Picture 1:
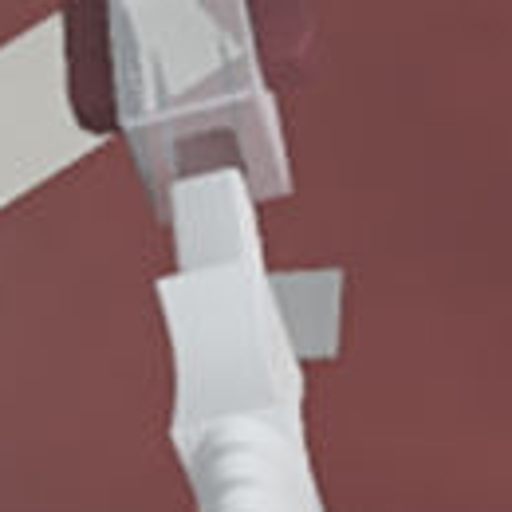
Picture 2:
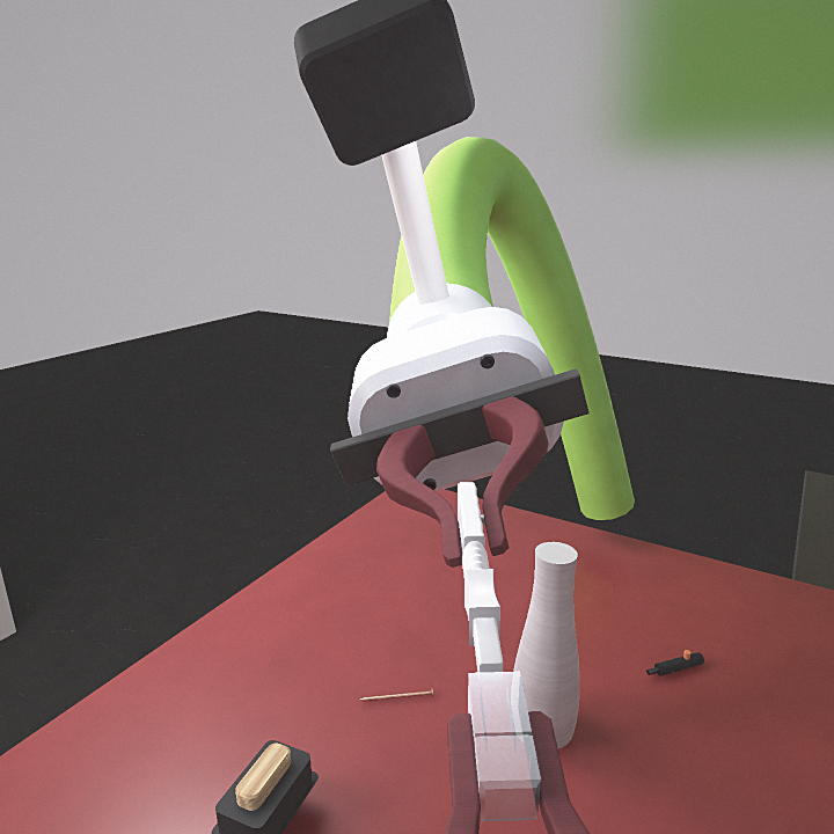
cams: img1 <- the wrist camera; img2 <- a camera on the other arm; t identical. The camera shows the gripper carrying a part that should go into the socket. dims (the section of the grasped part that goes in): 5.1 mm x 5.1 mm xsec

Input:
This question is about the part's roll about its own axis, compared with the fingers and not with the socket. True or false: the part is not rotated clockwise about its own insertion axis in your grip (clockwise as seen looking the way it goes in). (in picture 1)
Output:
True
